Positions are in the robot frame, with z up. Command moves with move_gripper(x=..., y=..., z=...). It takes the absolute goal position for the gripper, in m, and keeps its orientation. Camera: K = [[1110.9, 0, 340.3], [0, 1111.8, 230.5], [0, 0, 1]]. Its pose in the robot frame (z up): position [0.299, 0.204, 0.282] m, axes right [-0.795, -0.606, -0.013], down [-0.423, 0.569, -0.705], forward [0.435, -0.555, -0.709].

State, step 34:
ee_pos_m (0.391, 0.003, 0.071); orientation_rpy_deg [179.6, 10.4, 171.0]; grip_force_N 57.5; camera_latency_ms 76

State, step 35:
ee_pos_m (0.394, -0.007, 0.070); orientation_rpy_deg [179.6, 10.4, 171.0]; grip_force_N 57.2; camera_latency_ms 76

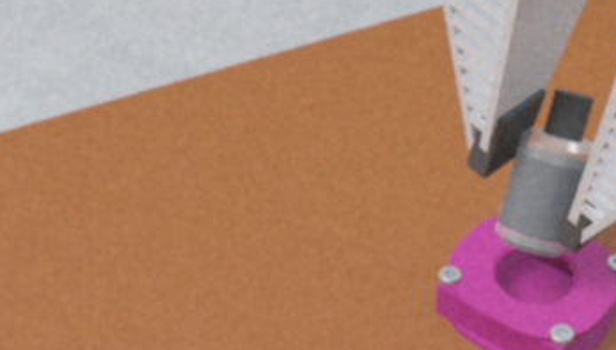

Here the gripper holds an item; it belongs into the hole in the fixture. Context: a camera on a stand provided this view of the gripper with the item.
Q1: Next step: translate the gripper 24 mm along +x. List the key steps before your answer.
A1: Now at (0.394, -0.007, 0.070)
Move by (0.024, 0.000, 0.000)
x: 0.394 + 0.024 = 0.418
y: -0.007 + 0.000 = -0.007
z: 0.070 + 0.000 = 0.070
So: move_gripper(x=0.418, y=-0.007, z=0.070)

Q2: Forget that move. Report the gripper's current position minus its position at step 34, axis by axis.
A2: (0.003, -0.010, -0.001)
